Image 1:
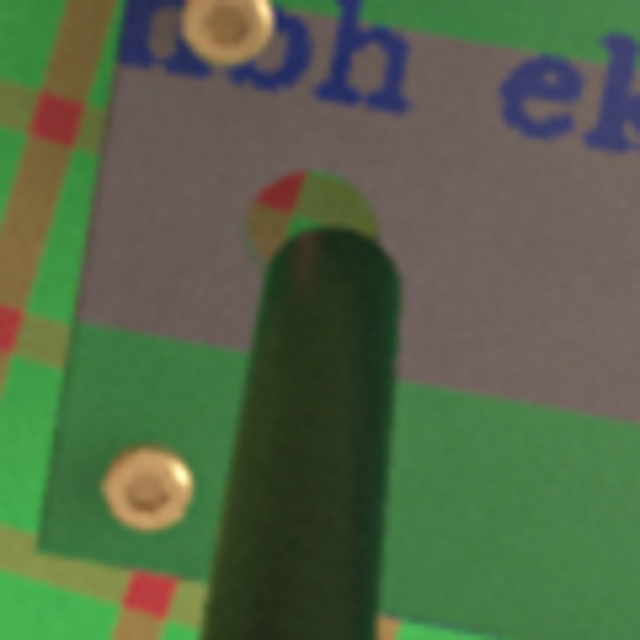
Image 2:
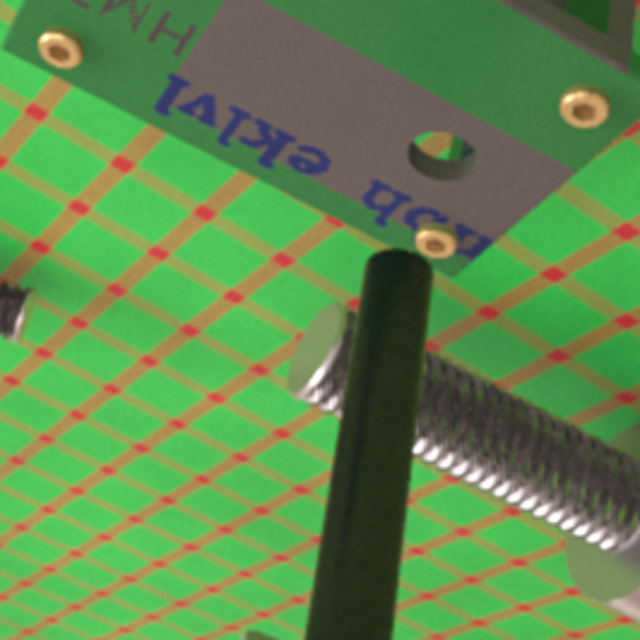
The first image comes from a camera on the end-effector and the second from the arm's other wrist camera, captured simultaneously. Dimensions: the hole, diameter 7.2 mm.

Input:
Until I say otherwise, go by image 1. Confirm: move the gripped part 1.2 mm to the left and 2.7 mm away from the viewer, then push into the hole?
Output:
No. Tilt the gripped part's rear end 4° toward the viewer, pivoting on its leading end. Then make that move, and guide it straight in.
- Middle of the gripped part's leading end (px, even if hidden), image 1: (332, 287)
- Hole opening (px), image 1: (311, 236)
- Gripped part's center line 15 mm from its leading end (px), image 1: (313, 440)
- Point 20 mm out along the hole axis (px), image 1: (299, 395)
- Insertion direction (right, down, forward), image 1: [0.07, -0.17, 0.98]
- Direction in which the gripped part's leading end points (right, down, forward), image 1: [0.10, -0.23, 0.97]
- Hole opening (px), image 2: (442, 157)
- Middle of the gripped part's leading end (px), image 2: (399, 268)
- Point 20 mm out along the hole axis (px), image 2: (412, 314)
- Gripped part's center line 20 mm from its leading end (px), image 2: (375, 444)
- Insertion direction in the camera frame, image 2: [0.20, -0.74, 0.64]
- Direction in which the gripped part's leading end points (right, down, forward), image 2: [0.15, -0.71, 0.69]
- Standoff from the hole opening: 13.4 mm
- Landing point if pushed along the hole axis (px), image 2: (420, 167)
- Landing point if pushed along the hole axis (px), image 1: (338, 189)
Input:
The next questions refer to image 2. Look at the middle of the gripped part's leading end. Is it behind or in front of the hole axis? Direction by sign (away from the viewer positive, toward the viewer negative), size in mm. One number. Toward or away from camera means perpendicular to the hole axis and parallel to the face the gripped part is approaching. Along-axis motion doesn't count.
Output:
+2.2
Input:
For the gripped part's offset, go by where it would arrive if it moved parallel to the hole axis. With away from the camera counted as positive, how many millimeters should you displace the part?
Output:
-2.2 mm
